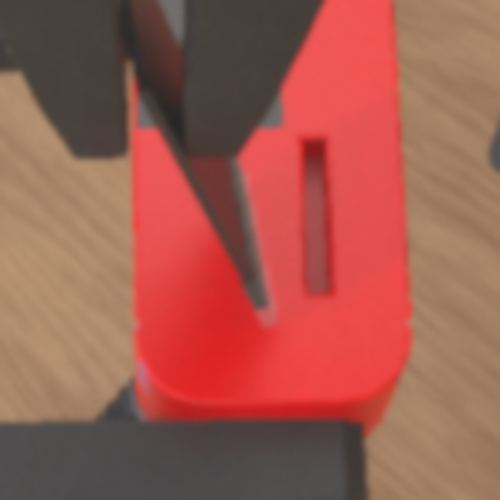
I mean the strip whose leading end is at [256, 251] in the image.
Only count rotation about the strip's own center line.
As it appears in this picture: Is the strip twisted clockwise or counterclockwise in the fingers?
counterclockwise
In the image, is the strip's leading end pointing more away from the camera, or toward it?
away
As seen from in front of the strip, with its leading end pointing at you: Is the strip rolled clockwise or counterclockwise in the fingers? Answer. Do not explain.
clockwise
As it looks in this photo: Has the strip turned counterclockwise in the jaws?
yes
